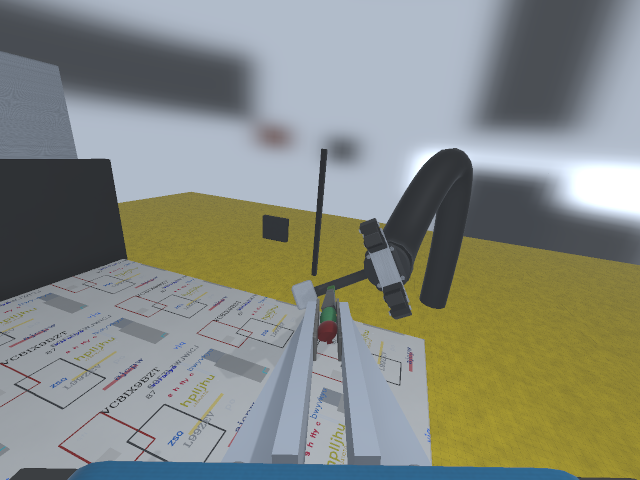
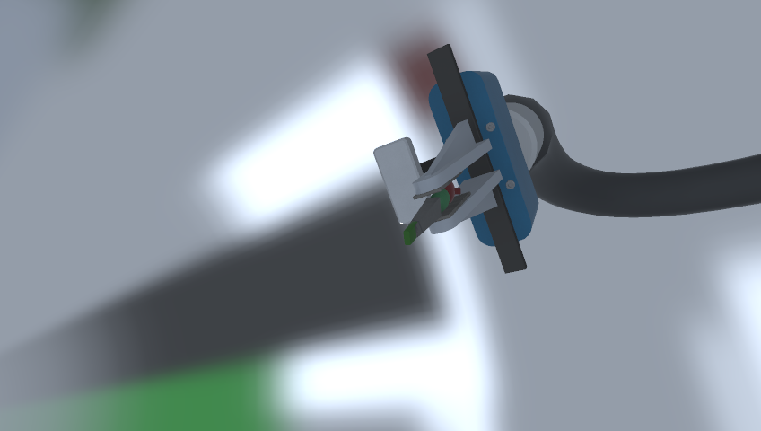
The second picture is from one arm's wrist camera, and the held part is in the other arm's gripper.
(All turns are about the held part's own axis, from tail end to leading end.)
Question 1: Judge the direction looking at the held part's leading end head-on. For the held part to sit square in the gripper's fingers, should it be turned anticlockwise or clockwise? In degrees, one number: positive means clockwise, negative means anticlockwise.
-17
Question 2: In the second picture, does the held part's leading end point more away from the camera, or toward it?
Toward
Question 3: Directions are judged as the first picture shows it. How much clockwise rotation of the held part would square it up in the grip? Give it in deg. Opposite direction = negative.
+17
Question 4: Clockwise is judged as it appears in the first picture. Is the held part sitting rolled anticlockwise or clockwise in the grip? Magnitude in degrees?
17° anticlockwise
